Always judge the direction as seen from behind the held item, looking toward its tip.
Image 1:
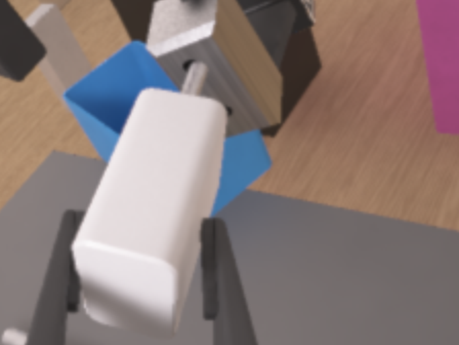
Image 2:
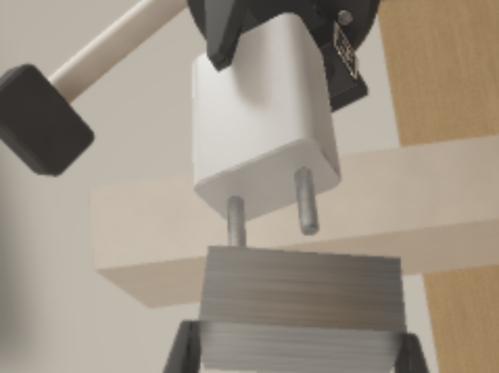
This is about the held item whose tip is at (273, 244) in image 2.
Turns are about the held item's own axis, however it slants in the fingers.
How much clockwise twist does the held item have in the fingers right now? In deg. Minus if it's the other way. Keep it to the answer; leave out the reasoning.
-6
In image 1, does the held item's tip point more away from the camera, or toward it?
Away
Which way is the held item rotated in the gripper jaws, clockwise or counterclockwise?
Counterclockwise
